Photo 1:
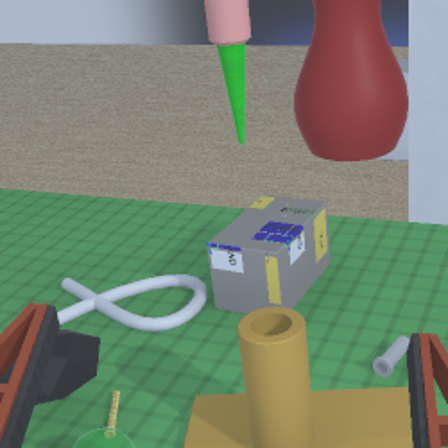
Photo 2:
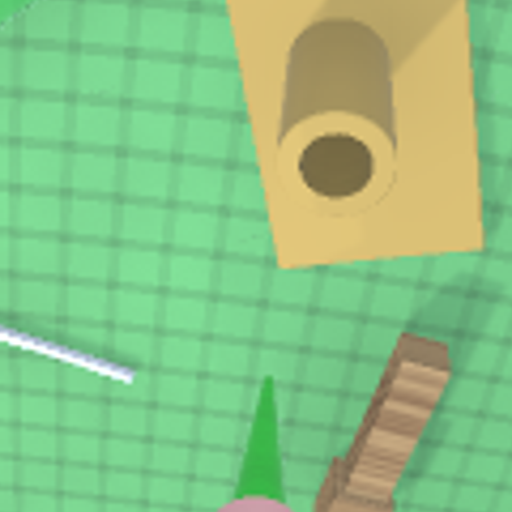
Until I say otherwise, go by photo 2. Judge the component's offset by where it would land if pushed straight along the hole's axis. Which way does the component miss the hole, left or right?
left

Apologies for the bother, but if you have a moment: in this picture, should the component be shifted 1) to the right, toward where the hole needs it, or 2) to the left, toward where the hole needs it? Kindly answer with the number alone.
1
